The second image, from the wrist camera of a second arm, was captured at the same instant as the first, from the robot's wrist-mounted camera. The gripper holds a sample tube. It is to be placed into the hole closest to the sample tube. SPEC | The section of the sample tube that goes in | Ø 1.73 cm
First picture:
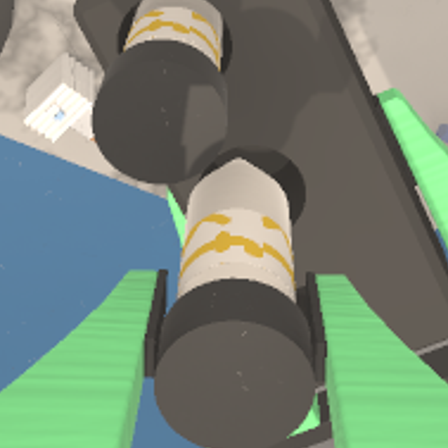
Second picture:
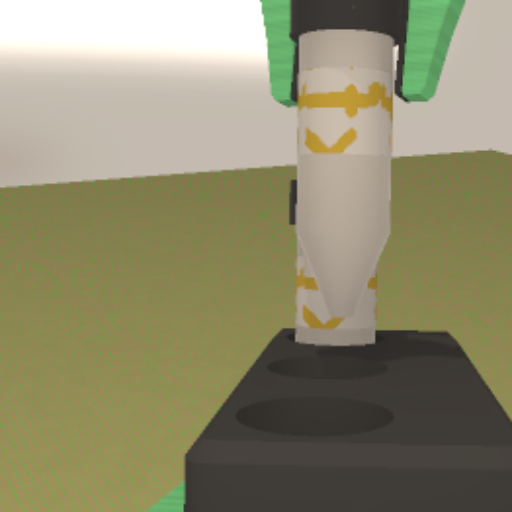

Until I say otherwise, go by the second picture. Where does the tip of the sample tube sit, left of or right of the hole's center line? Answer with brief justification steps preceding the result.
Tip at (341, 316), hole at (327, 367)
Gap along the axis ≈ 7.8 mm
Pushed straight in, it lands at (340, 357)
Its miss has a component of 12.4 px right
Scale that way ≈ 5.5 px/mm
Offset = 12.4 / 5.5 = 2.3 mm
=> Right

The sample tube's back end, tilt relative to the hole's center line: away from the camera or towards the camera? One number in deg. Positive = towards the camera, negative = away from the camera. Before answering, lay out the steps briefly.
If it were straight, the sample tube would be seen about 83° from end-on
It's seen about 83° from end-on
Its back end leans 83 - 83 = 0°
=> 0

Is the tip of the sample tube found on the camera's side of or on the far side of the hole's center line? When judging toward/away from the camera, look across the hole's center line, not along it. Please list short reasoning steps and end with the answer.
The second picture: tip at (341, 316), hole at (327, 367)
The first picture: tip at (238, 169), hole at (251, 194)
Let g be the gap along the axis, d the offset away from the second picture's camera, and s the offset to the right in the second picture
s ≈ 2.2 mm
In the second picture it looks 9.5 mm out along the axis: 0.98 g + 0.19 d = 9.5
In the first picture it looks -4.6 mm out along the axis: 0.49 g - 0.78 d - 0.39 s = -4.6
Solving: g = 7.8 mm, d = 9.7 mm
=> Far side
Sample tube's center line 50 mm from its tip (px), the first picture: (235, 338)
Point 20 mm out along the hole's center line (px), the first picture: (251, 250)
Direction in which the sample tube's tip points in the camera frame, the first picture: [0.01, -0.36, 0.93]
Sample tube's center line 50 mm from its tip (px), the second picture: (346, 44)
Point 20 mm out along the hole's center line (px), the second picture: (329, 253)
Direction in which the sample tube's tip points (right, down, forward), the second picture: [-0.02, 1.00, 0.07]
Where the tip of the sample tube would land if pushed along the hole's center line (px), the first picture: (239, 150)
